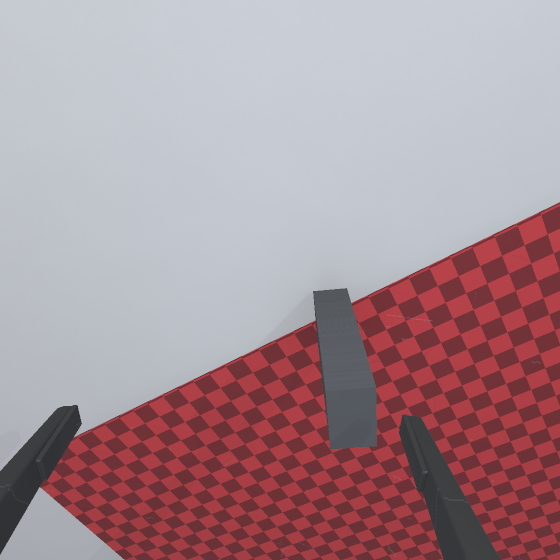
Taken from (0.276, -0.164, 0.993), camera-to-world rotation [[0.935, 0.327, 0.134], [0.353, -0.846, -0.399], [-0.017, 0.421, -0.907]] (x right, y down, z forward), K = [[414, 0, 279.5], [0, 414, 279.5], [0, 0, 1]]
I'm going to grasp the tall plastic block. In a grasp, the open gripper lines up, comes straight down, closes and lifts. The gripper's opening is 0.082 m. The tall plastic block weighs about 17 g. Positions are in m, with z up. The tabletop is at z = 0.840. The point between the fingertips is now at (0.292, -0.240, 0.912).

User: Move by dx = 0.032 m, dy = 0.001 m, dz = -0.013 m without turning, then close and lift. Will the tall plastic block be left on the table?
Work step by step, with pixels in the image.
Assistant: Open fingertips: (209, 410) and (488, 418)
Their height above the table: 0.059 m
Way in: clear.
The fingers overlap it by 0.003 m from their tips.
Width at the pads: 0.014 m
Once gripped, the pads press on it about 5° from head-on.
Weight: about 17 g
Center of mass: (339, 356), 0.001 m horizontally from the middle of where it's gripped
The pads can hold that.
Answer: No.

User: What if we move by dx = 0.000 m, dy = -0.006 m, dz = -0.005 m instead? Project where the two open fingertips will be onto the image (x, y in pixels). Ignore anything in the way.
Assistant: (84, 418) and (385, 426)

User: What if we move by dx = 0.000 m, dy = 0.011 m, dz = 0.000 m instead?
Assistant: (87, 382) and (420, 392)

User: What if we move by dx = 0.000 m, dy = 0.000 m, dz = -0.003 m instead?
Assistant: (86, 406) and (399, 415)

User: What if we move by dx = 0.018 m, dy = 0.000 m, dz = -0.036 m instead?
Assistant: (179, 354) and (420, 360)
